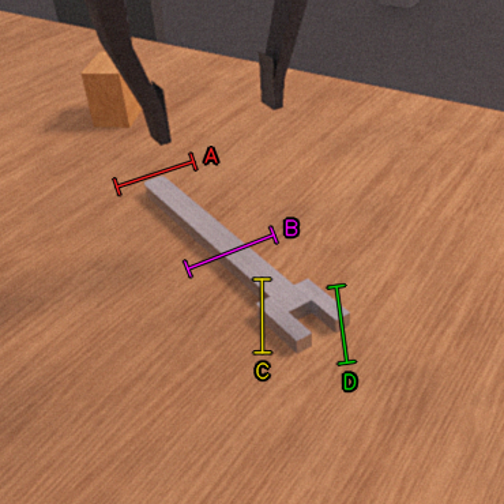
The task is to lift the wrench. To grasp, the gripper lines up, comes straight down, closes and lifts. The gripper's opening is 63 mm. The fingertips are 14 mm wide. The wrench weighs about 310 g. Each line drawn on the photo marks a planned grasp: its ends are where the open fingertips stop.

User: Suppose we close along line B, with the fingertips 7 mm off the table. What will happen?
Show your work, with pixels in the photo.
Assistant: Open fingertips: [187, 268] and [273, 235]
Way in: clear.
The fingers overlap it by 3 mm from their tips.
Width at the pads: 17 mm
Once gripped, the pads press on it head-on.
Weight: about 310 g
Center of mass: [234, 254], 2 mm horizontally from the middle of where it's gripped
The pads can hold that.
Answer: It's held firmly, and lifts cleanly.
